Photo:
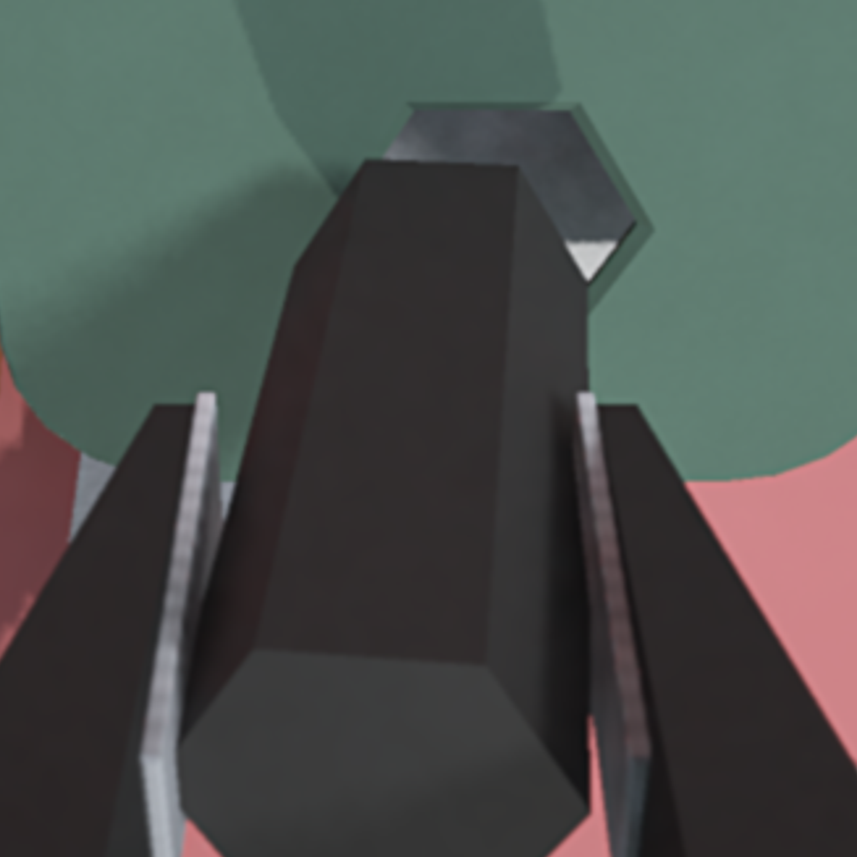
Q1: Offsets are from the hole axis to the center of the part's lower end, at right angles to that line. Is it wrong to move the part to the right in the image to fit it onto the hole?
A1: No
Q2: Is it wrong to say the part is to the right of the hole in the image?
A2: Yes
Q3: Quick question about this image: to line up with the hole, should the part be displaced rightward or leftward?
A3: It should be displaced rightward.
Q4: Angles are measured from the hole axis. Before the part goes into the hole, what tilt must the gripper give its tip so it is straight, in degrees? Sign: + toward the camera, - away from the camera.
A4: +2°
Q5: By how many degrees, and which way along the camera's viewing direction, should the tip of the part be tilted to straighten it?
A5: 2° toward the camera
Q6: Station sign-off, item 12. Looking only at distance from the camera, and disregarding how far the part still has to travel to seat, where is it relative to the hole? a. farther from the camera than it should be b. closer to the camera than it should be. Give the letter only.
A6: b
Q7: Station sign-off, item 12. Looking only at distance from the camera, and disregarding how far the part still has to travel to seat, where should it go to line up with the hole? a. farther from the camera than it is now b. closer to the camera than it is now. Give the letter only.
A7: a
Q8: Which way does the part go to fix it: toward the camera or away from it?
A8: Away from the camera, 2.3 mm.
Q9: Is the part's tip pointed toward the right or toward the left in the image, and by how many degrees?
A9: Toward the right, 5°
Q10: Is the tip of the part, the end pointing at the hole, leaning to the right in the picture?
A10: Yes
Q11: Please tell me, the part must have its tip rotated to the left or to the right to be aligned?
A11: To the left.
